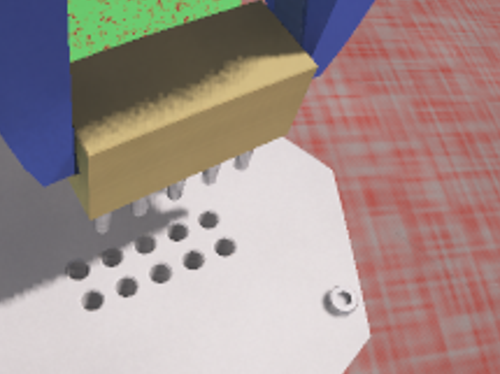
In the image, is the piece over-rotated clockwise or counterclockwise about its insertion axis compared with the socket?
counterclockwise
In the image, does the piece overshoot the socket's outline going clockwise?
No.
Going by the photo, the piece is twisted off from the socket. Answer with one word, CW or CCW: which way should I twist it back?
CW
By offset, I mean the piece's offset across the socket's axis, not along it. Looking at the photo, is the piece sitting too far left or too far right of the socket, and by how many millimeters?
Too far right, 2 mm
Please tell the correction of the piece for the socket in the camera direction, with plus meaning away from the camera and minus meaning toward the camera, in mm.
-8 mm
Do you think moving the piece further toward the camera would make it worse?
No
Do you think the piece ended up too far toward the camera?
No
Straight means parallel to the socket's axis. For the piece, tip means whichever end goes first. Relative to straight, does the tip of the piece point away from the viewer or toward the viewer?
away
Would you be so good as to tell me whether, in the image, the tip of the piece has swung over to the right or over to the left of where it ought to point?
It has swung 4° over to the left.
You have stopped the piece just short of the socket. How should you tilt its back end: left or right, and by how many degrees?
Left, 4°
